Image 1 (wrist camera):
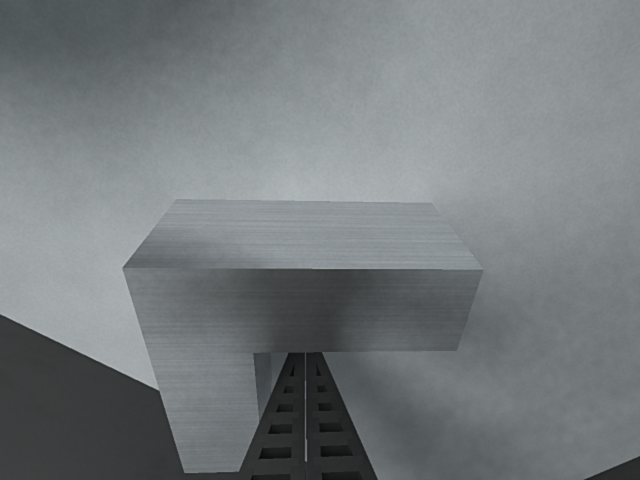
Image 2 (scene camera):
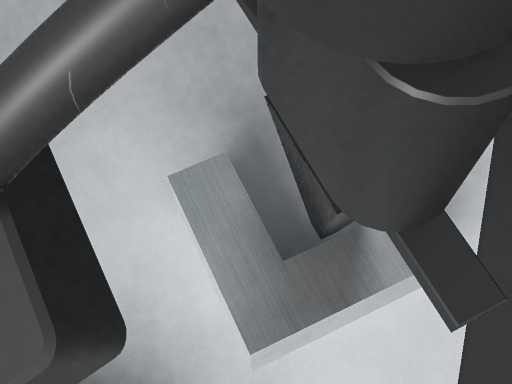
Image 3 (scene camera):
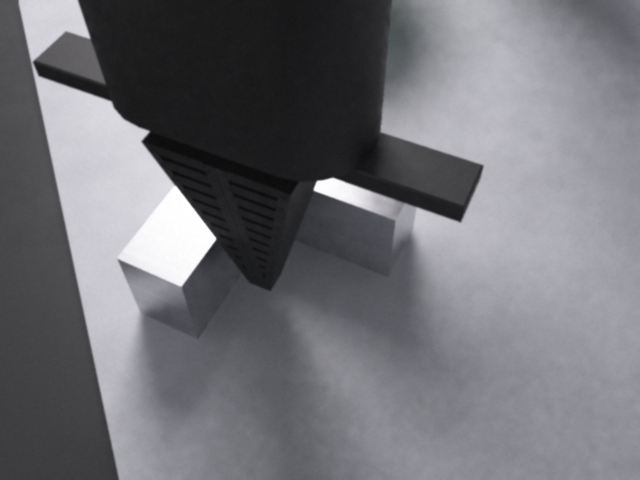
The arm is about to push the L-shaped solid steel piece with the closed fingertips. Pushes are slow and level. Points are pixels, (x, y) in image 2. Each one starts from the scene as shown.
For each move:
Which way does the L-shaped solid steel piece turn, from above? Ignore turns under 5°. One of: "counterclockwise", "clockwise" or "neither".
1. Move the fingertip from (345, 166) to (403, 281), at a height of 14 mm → clockwise
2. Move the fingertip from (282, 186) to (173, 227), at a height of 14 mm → counterclockwise
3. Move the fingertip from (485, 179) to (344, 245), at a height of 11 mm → neither
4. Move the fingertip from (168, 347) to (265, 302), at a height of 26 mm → counterclockwise
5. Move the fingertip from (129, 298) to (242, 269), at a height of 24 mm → neither
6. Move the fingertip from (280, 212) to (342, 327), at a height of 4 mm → clockwise
